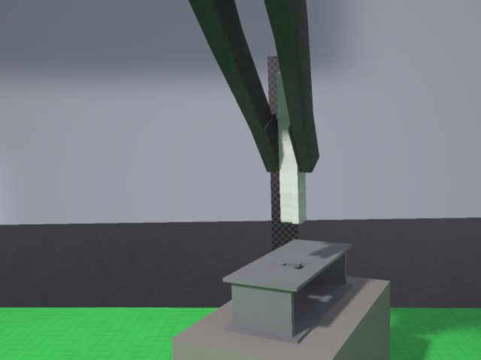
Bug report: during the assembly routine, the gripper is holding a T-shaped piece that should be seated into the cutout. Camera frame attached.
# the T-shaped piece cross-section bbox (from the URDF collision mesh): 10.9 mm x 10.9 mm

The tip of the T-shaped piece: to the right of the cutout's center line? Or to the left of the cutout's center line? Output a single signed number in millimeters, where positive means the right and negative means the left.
-0.3
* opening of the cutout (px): [294, 265]
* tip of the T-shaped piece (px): [292, 222]
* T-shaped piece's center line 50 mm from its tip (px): [289, 123]
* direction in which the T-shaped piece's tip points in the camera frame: [0.04, 0.99, 0.10]
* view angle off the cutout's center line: 75°
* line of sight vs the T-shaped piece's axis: 80°
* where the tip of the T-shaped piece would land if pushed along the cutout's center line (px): [293, 265]
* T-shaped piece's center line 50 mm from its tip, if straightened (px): [290, 123]
